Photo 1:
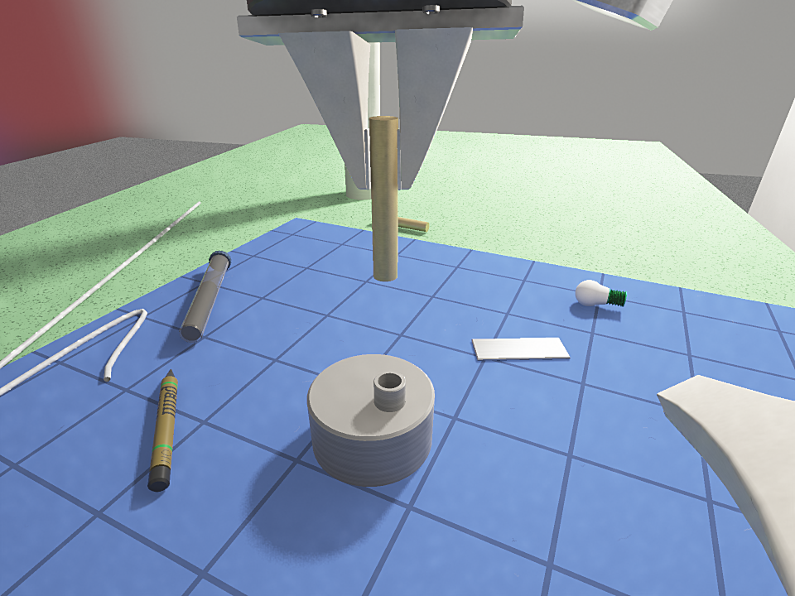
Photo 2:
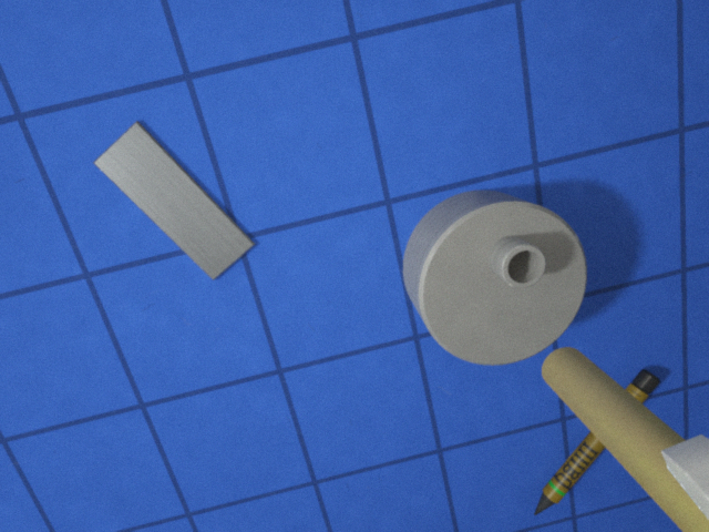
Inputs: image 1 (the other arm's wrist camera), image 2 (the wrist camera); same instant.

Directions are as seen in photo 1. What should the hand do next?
Move the grasped cylinder 1.4 mm to the right and 13.8 mm toward the viewer. Then guide it straight in.
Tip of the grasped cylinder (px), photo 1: x=385, y=276
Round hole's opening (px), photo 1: x=389, y=380
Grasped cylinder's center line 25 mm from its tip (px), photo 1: x=384, y=218
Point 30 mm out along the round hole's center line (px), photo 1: x=389, y=323
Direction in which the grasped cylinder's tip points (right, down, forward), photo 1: [-0.01, 0.86, 0.51]
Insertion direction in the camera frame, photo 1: [-0.01, 0.86, 0.51]
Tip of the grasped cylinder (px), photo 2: x=563, y=367
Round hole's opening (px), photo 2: x=524, y=267
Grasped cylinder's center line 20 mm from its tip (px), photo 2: x=619, y=421
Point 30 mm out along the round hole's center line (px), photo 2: x=576, y=301
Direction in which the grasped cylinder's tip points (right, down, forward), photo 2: [-0.09, -0.29, 0.95]
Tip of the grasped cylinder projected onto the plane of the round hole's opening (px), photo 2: x=491, y=298
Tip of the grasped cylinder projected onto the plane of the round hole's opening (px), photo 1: x=386, y=361

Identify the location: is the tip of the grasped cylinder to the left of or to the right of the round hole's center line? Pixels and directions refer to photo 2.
Left

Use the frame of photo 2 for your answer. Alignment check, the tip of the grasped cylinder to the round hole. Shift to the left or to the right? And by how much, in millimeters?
9.8 mm right
